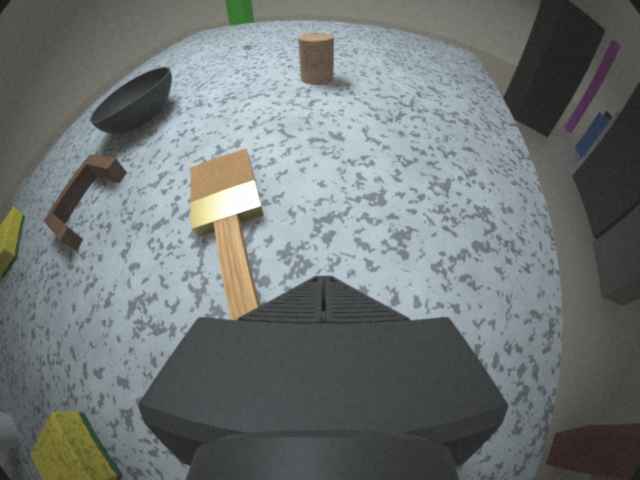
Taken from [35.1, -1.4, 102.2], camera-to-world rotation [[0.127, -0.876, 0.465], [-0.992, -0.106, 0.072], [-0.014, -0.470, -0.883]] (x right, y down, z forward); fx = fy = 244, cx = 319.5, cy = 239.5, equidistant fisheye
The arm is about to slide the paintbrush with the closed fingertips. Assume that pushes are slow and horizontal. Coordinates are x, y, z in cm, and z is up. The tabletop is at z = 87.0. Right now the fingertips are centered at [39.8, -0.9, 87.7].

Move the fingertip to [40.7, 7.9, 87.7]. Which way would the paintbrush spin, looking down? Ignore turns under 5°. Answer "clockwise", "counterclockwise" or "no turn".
clockwise
